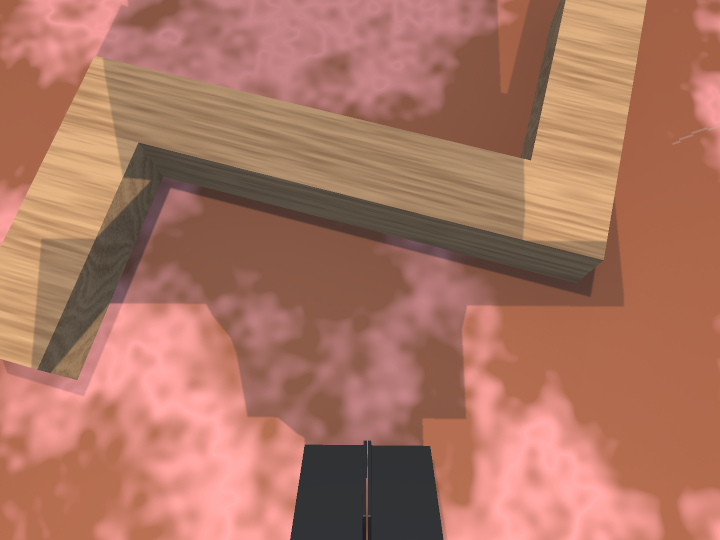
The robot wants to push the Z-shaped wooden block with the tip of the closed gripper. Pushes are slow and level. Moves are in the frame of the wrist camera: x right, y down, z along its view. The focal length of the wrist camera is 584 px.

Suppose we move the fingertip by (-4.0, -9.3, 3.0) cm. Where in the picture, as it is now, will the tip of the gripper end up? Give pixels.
(225, 101)

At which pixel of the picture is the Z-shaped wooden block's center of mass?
(334, 169)

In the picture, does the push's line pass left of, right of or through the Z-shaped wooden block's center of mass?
Left of it

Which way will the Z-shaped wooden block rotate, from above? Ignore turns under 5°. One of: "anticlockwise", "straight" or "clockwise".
clockwise
